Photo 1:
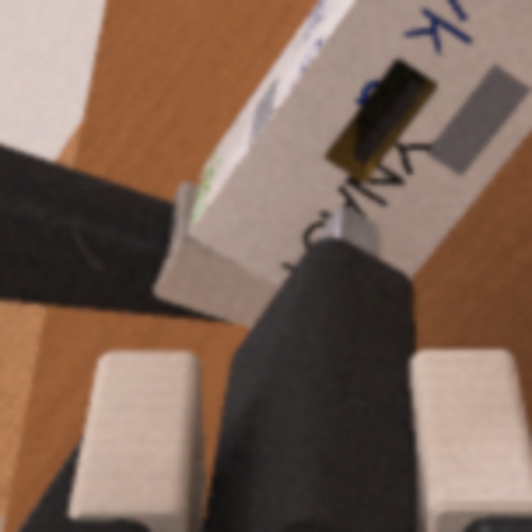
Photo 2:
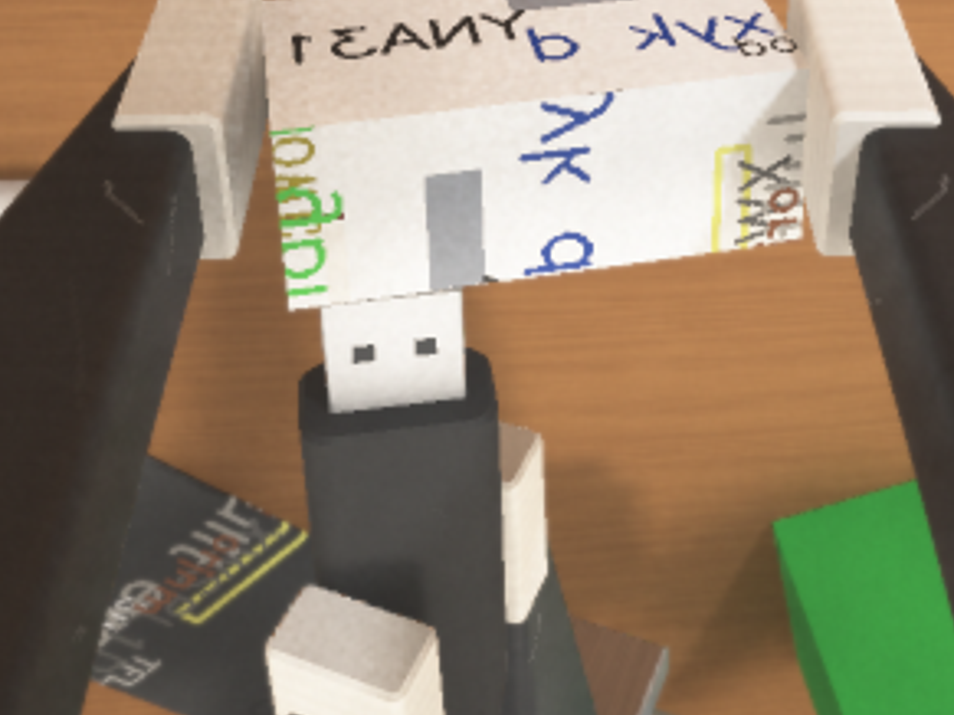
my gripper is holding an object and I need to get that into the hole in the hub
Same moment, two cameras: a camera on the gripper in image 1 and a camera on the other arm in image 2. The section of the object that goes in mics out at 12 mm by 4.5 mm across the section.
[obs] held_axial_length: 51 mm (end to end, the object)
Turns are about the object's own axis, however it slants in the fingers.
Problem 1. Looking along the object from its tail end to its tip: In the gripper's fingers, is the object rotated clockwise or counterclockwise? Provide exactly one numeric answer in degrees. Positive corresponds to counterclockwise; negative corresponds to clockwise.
-32

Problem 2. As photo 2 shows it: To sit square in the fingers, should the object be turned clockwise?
yes

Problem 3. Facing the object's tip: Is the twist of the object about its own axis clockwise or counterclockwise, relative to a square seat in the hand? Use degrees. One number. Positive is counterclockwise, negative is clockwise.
+32

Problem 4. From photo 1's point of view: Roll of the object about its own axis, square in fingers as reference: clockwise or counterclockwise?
clockwise
